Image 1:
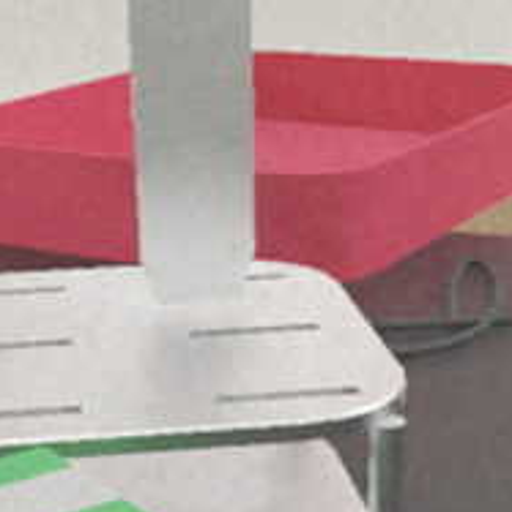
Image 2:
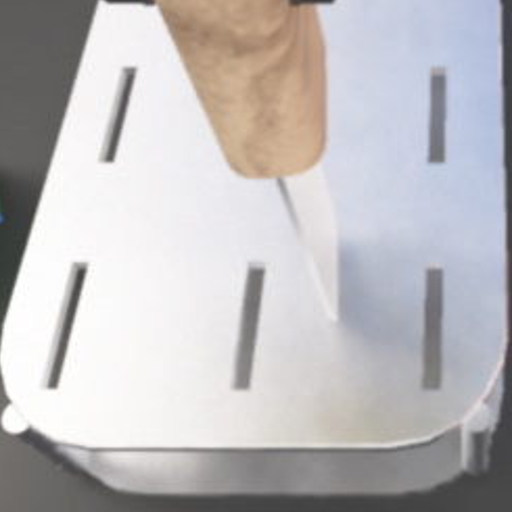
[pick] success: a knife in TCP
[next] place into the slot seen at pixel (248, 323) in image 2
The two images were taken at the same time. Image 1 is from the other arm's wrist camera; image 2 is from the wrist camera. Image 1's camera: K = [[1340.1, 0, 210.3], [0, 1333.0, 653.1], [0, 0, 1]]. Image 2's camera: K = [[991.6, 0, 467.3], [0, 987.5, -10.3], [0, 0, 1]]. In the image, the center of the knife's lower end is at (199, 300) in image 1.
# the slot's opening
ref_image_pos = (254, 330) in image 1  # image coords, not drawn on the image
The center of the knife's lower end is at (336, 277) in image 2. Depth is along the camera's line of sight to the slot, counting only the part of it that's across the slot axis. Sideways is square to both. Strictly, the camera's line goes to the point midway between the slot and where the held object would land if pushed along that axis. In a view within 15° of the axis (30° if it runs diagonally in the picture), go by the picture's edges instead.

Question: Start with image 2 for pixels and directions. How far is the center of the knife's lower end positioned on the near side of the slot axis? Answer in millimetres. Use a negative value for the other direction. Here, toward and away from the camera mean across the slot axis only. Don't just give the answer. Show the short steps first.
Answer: Image 2: tip at (336, 277), slot at (248, 323)
Image 1: tip at (199, 300), slot at (254, 330)
Let g be the gap along the axis, d the offset away from image 2's camera, and s the offset to the right in image 2
s ≈ 16.4 mm
In image 2 it looks -0.5 mm out along the axis: 0.39 g + 0.92 d - 0.11 s = -0.5
In image 1 it looks 5.3 mm out along the axis: 0.95 g - 0.17 d + 0.25 s = 5.3
Solving: g = 1.4 mm, d = 0.8 mm
Answer: -0.8
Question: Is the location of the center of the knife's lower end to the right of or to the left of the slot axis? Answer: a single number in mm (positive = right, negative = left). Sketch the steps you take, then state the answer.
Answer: Tip at (336, 277), slot at (248, 323)
Gap along the axis ≈ 1.3 mm
Pushed straight in, it lands at (336, 280)
Its miss has a component of 97.5 px right
Scale that way ≈ 5.97 px/mm
Offset = 97.5 / 5.97 = 16.3 mm
Answer: +16.3
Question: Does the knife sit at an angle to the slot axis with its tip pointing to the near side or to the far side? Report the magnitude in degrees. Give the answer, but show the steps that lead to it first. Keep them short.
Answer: Tip at (336, 277)
50 mm back along its center line: (288, 131)
If it were straight, that would be at (297, 133)
The difference has a component of 5.5 px to the far side
At about 6.28 px/mm, that's 5.5 / 6.28 = 0.9 mm
Its rear end leans asin(0.9 / 50) = 1° that way, so its tip points to the near side
Answer: Near side, 1°
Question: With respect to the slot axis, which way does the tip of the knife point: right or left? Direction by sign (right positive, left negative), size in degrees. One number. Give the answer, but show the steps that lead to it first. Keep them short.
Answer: Tip at (336, 277)
50 mm back along its center line: (288, 131)
If it were straight, that would be at (297, 133)
The difference has a component of 7.8 px left
At about 7.51 px/mm, that's 7.8 / 7.51 = 1.0 mm
Its rear end leans asin(1.0 / 50) = 1° that way, so its tip points right
Answer: +1
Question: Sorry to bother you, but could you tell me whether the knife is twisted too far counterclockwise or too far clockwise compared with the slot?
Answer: Counterclockwise
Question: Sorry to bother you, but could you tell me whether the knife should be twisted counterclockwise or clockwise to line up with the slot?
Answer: Clockwise
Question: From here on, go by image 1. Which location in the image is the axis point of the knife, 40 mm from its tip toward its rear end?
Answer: (191, 59)
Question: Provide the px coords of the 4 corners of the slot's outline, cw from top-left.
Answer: (188, 331), (317, 323), (320, 329), (191, 337)
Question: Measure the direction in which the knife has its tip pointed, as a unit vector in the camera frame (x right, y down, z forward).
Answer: [0.03, 0.84, 0.54]
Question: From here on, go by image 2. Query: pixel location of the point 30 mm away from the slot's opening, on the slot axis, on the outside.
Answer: (213, 251)
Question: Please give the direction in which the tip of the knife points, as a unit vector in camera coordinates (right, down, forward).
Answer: [0.03, 0.62, 0.78]
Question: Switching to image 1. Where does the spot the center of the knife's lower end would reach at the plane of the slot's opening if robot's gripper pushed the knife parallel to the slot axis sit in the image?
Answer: (199, 308)
